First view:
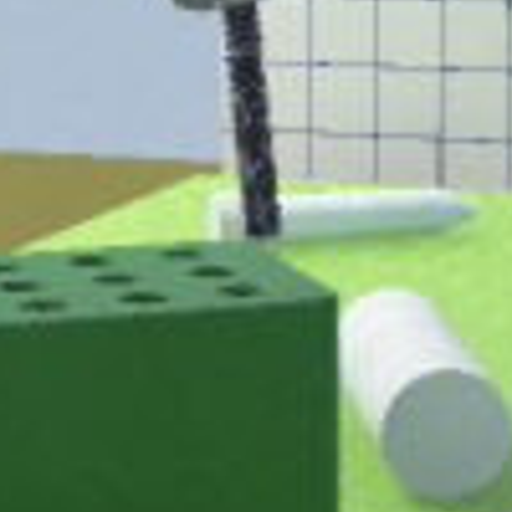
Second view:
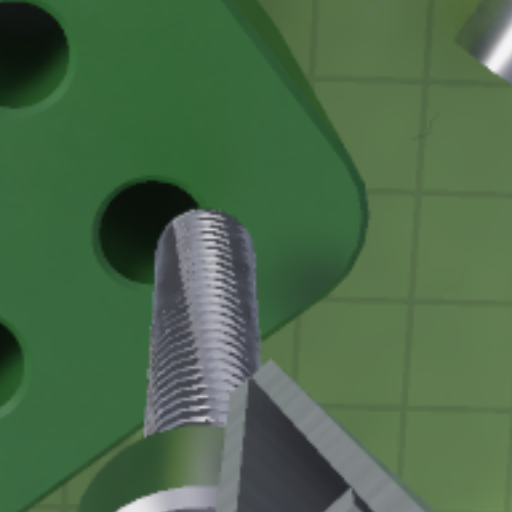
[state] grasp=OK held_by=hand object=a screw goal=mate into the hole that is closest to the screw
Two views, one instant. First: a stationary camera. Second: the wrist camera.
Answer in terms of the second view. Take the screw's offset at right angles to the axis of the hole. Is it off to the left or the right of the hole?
right
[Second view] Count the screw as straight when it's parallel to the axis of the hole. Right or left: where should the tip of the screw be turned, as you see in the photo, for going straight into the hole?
left
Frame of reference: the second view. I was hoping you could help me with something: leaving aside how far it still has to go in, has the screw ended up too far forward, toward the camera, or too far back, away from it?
forward
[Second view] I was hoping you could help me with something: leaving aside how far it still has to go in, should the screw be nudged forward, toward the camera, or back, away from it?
back
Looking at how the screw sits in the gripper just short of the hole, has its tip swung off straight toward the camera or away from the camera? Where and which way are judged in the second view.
Its tip has swung 4° toward the camera.
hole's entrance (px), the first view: [242, 290]
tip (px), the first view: [263, 235]
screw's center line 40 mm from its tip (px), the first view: [241, 27]
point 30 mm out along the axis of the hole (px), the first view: [241, 134]
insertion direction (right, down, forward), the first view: [0.01, 0.97, 0.26]
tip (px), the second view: [205, 252]
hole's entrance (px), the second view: [153, 235]
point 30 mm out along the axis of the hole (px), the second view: [171, 357]
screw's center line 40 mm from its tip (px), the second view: [203, 495]
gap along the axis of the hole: 10.5 mm
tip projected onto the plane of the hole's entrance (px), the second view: [197, 215]
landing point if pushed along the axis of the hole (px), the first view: [264, 289]
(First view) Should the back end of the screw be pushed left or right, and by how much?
Right, 5°
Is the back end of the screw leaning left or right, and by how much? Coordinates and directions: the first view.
Left, 5°
